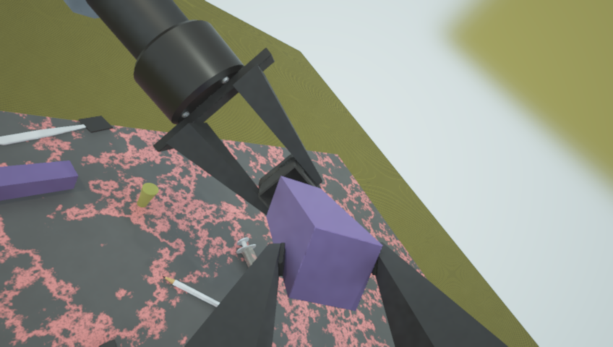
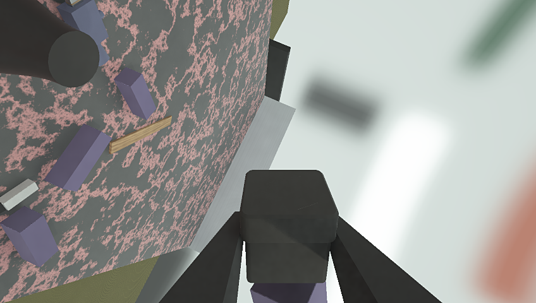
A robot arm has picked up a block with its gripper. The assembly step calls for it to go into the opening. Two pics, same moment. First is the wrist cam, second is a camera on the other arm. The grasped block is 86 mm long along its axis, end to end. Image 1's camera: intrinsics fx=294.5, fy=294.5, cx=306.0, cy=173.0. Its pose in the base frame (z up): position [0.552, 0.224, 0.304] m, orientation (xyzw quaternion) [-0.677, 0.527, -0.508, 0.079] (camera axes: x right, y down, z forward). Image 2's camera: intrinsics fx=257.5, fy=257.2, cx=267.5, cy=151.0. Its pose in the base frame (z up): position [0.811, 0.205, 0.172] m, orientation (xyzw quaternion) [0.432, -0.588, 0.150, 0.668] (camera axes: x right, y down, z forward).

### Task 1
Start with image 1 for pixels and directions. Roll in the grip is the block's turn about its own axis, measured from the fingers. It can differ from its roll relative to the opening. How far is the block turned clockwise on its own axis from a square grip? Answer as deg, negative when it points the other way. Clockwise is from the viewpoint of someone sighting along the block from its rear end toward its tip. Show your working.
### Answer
Across its tip, its midline runs from (286, 222) to (301, 182)
Square in the fingers, that would run from (294, 222) to (293, 181)
So it's rolled about 21° clockwise
Final answer: +21

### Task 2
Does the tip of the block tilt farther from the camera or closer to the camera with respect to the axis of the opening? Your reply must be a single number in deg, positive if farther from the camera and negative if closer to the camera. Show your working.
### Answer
Tip at (293, 202)
50 mm back along its center line: (312, 232)
If it were straight, that would be at (298, 239)
The difference has a component of 4.1 px closer to the camera
At about 1.89 px/mm, that's 4.1 / 1.89 = 2.2 mm
Its rear end leans asin(2.2 / 50) = 3° that way, so its tip points farther from the camera
Final answer: +3

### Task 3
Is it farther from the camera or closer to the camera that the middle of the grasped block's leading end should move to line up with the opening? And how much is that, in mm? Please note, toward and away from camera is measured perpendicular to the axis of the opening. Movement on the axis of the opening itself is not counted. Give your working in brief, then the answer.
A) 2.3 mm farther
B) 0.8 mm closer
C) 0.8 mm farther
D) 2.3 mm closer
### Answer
Image 1: tip at (293, 202), opening at (291, 198)
Image 2: tip at (288, 276), opening at (284, 252)
Let g be the gap along the axis, d the offset away from image 1's camera, and s the offset to the right in image 1
s ≈ 1.1 mm
In image 1 it looks 2.7 mm out along the axis: 0.34 g + 0.94 d - 0.01 s = 2.7
In image 2 it looks 11.0 mm out along the axis: 0.71 g - 0.56 d - 0.43 s = 11.0
Solving: g = 14.3 mm, d = -2.3 mm
Final answer: A

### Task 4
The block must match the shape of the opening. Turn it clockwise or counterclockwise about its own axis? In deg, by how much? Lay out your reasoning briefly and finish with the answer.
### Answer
Across its tip, its midline runs from (286, 222) to (301, 182)
Matched to the opening, that would run from (277, 216) to (310, 188)
So it's rolled about 30° counterclockwise
Final answer: clockwise, 30°

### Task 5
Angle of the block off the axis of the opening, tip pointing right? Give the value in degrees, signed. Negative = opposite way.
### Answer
-8

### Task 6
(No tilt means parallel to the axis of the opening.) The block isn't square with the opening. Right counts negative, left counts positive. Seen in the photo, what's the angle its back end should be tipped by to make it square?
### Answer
8°
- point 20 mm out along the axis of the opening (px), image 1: (292, 209)
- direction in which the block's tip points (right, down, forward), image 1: [-0.22, -0.20, 0.95]
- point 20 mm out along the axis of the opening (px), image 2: (283, 282)
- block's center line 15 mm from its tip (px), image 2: (291, 295)
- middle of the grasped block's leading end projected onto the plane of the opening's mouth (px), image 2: (289, 254)
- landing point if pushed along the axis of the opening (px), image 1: (292, 195)
